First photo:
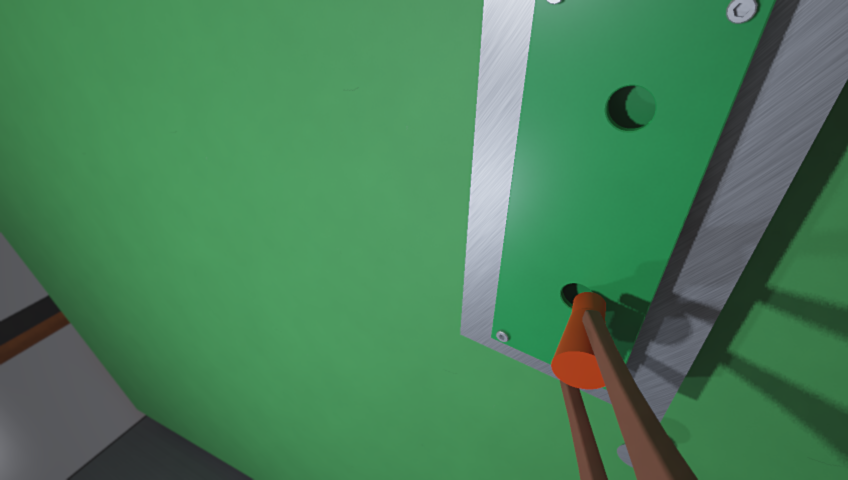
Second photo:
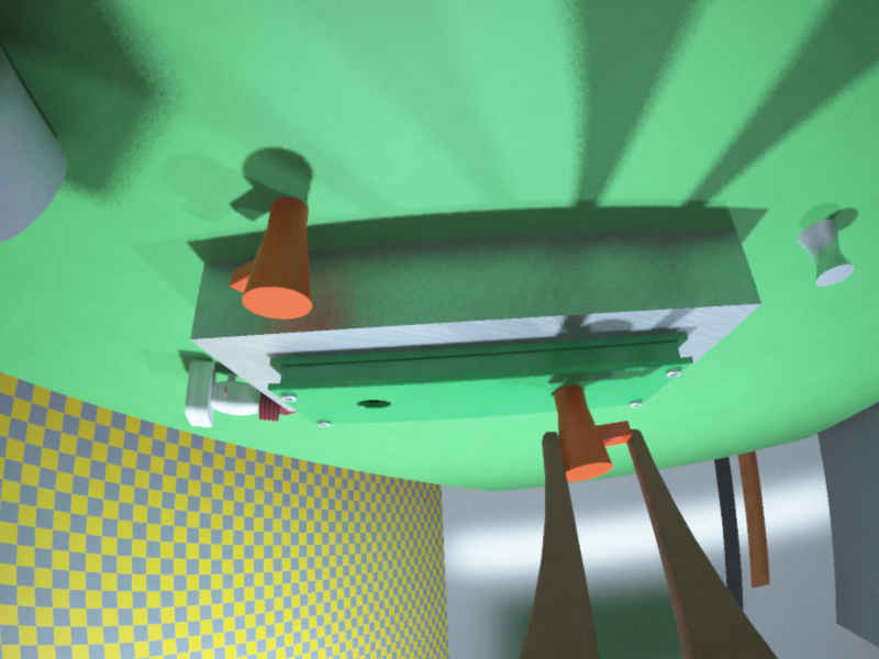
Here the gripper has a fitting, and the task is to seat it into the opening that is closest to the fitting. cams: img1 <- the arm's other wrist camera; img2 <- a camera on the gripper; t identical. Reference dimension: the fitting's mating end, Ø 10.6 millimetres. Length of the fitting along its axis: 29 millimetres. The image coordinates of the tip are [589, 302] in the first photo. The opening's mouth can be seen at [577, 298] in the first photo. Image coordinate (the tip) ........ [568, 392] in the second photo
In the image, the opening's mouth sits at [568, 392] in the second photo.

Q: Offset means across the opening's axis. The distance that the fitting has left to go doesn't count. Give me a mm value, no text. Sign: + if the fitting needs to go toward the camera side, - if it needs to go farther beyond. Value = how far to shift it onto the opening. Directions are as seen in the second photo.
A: -4.4
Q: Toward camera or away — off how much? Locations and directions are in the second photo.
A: 4.4 mm toward the camera.
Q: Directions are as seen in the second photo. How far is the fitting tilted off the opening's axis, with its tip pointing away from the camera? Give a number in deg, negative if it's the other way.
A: +11
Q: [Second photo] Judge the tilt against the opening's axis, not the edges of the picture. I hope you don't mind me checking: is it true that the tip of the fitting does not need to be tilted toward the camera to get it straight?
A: No
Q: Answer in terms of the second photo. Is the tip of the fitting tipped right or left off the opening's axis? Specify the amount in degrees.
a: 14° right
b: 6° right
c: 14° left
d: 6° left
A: d
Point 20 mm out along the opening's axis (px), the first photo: [558, 334]
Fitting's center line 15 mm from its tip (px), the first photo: [585, 335]
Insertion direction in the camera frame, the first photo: [0.53, -0.51, 0.68]
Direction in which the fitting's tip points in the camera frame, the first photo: [0.35, -0.60, 0.72]
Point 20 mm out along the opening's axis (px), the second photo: [574, 448]
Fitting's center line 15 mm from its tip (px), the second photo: [577, 432]
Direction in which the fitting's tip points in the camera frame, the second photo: [-0.08, -0.81, 0.58]
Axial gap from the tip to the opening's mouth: 1.2 mm
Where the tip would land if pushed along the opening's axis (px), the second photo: [567, 389]
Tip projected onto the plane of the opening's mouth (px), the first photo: [590, 300]
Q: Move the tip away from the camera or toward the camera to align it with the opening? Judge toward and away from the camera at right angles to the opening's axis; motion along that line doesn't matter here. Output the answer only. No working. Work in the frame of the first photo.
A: Away
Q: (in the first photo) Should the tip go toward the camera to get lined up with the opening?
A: No
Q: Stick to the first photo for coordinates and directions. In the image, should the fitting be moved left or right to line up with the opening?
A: Left
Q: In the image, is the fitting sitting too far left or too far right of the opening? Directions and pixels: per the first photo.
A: Right
